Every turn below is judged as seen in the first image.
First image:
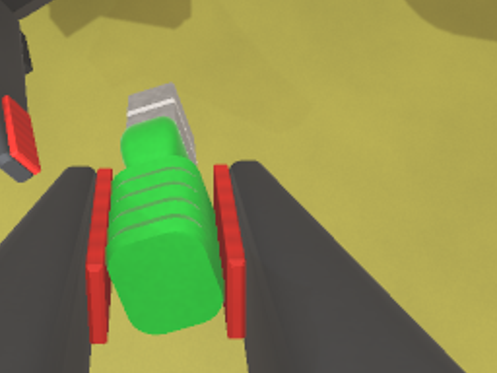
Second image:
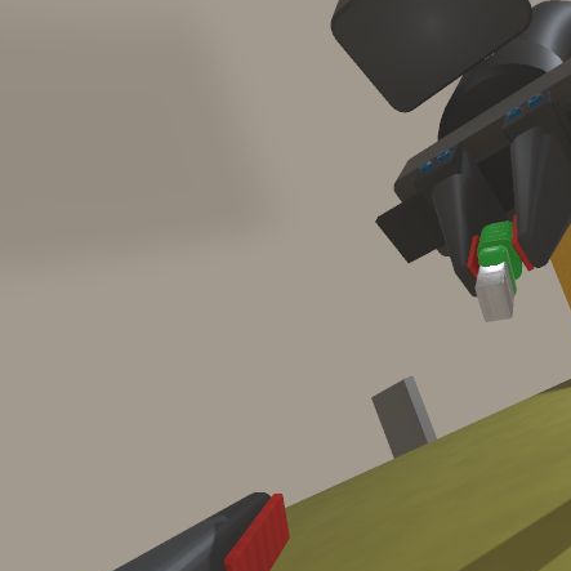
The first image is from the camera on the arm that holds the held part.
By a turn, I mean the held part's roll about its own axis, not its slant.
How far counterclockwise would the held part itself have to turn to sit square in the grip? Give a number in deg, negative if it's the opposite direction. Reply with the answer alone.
-17
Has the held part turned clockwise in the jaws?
no
